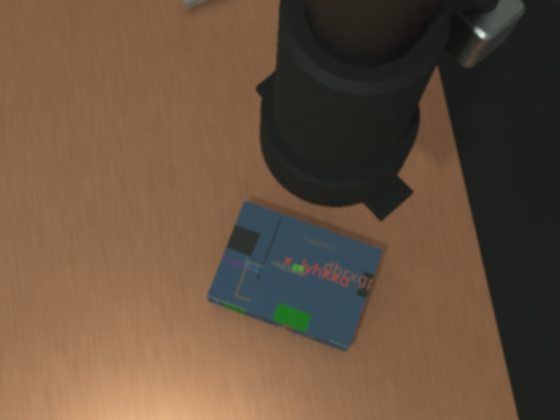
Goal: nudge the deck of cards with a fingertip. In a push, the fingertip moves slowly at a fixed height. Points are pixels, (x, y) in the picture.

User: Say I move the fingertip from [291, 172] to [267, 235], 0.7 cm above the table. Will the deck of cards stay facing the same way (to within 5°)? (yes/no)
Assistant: no
